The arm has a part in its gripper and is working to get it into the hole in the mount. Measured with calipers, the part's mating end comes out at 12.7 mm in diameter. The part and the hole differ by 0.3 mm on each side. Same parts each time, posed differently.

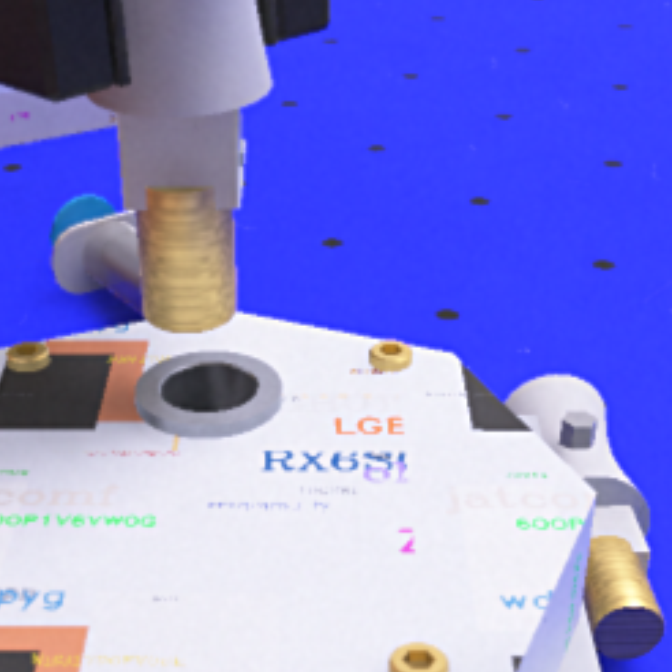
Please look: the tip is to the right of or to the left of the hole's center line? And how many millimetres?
Left, 2.1 mm
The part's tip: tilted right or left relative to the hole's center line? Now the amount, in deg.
0 deg
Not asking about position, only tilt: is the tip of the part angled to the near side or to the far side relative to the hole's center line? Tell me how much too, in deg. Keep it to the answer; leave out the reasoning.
0 deg

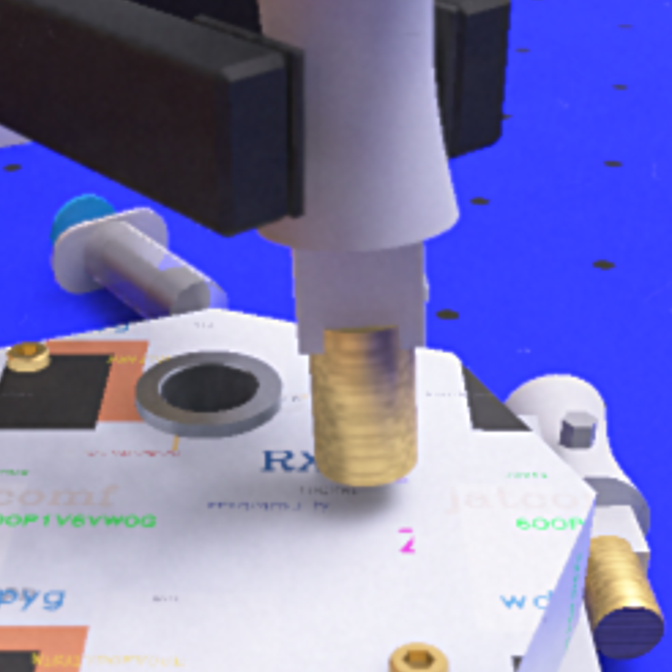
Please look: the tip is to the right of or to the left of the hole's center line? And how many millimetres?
Right, 20.5 mm
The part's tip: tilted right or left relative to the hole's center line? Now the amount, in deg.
Right, 3 deg
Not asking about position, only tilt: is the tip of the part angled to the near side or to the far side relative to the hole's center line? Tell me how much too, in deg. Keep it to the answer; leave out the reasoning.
Near side, 6 deg

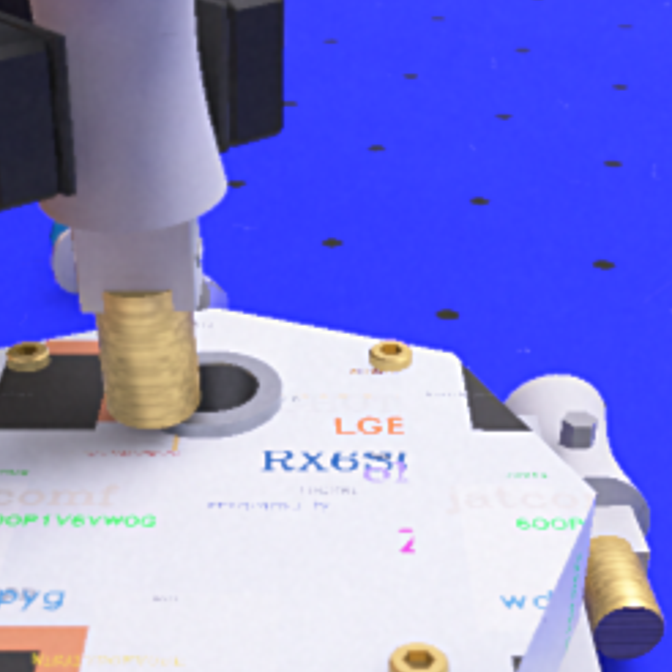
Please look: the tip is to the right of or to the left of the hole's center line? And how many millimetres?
Left, 7.6 mm
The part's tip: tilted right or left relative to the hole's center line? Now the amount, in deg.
Right, 1 deg
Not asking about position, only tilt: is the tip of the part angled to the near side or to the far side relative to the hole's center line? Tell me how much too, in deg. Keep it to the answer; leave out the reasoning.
Far side, 3 deg

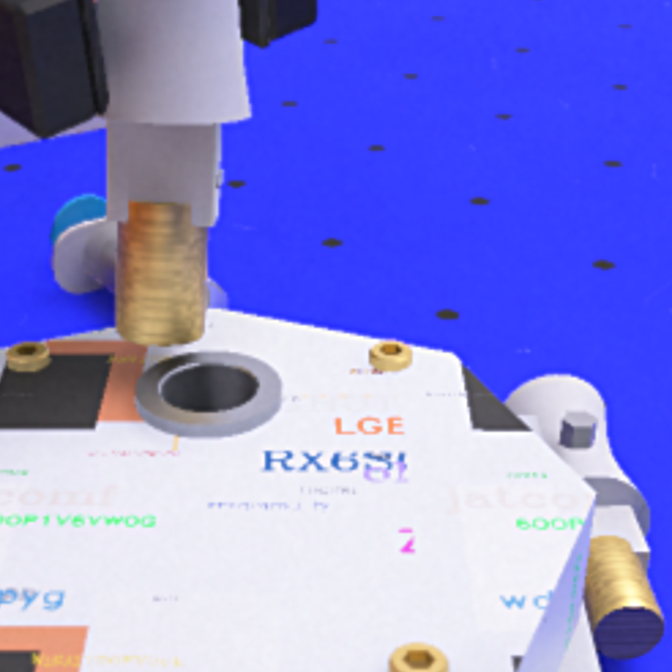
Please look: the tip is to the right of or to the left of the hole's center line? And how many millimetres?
Left, 6.3 mm
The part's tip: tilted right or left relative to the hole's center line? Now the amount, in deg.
Left, 5 deg
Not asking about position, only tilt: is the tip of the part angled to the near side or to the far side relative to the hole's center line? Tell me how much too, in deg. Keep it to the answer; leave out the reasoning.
Near side, 11 deg

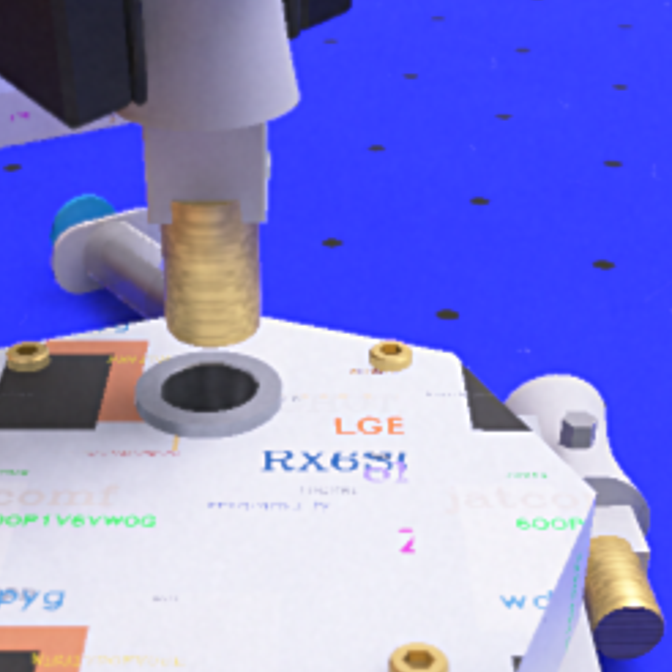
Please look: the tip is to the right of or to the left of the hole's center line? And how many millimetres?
Right, 1.0 mm
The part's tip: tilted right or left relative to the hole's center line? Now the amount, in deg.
0 deg
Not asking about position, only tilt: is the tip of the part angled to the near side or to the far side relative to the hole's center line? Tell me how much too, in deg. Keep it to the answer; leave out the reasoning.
0 deg

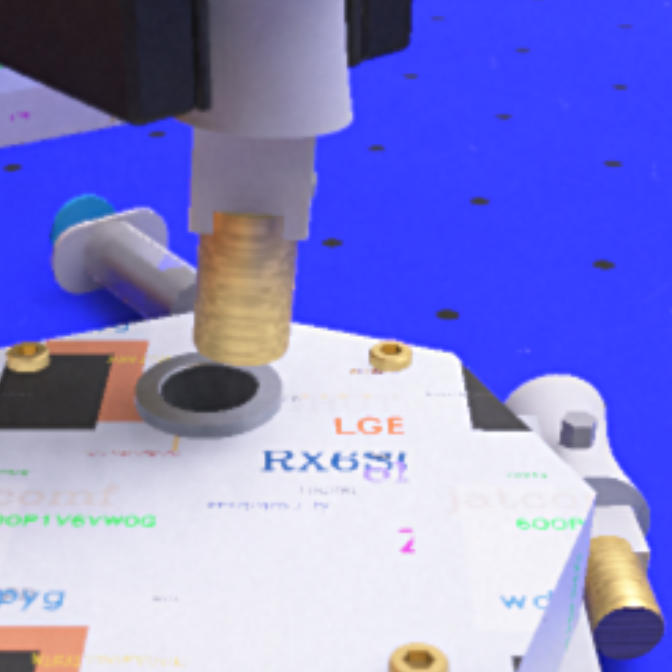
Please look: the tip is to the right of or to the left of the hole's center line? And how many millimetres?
Right, 4.5 mm
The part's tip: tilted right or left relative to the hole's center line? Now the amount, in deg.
Left, 5 deg
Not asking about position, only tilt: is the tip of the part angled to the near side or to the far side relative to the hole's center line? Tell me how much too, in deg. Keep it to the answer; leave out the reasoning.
Near side, 4 deg

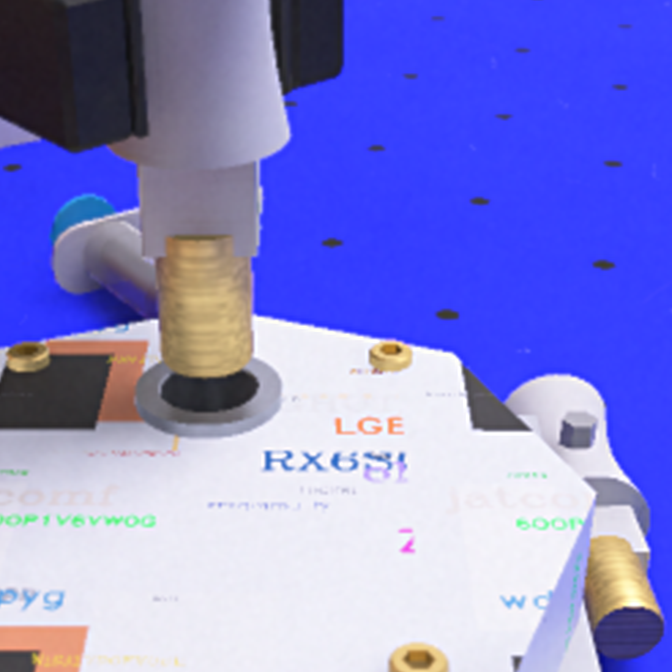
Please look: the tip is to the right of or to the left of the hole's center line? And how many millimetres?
0.0 mm
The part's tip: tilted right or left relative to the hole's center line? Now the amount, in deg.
0 deg
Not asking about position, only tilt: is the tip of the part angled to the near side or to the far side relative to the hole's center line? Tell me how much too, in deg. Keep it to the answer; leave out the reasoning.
0 deg

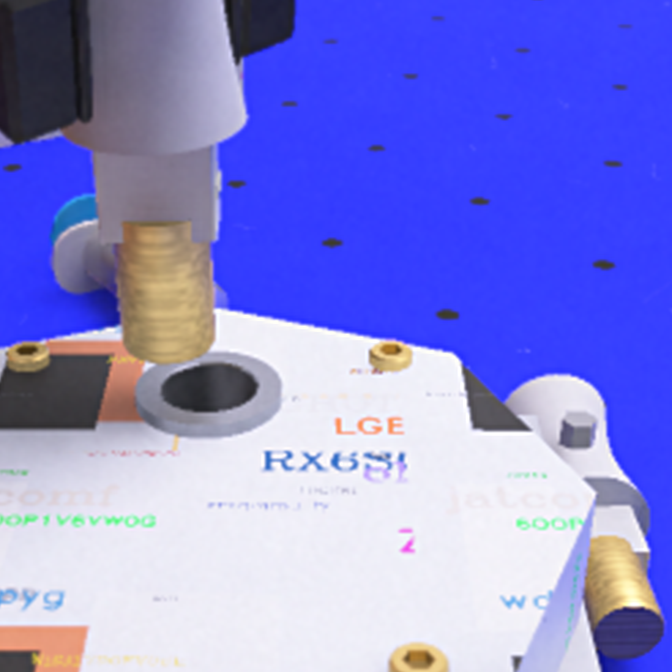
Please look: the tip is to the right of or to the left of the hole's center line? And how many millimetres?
Left, 5.0 mm
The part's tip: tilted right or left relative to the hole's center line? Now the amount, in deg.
Right, 1 deg
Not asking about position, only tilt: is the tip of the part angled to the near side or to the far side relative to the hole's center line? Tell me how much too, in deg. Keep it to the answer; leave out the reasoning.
Far side, 1 deg
